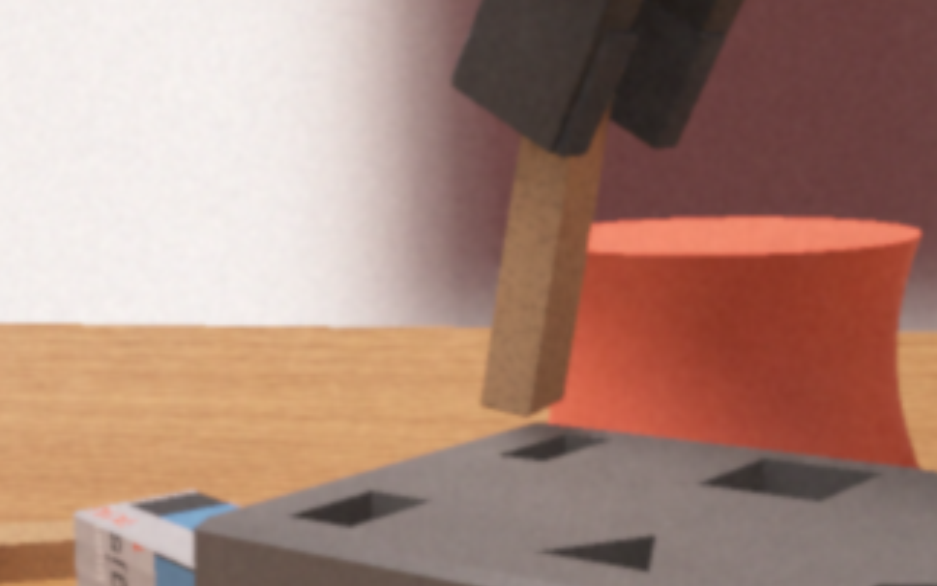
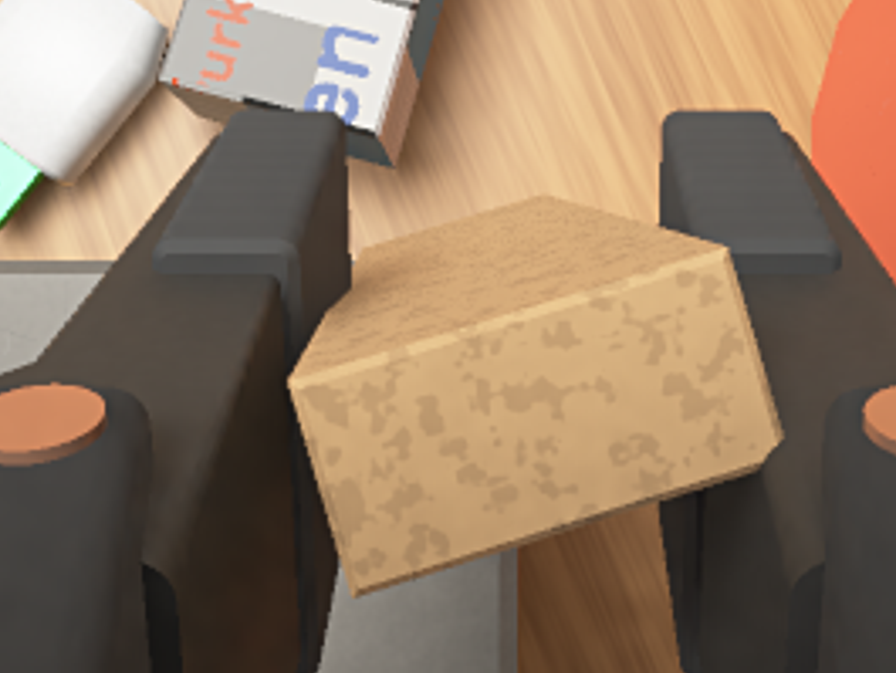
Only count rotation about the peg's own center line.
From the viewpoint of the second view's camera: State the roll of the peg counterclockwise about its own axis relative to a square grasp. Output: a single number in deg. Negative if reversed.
17
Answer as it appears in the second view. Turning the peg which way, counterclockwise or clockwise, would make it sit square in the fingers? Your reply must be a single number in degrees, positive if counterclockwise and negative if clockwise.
-17
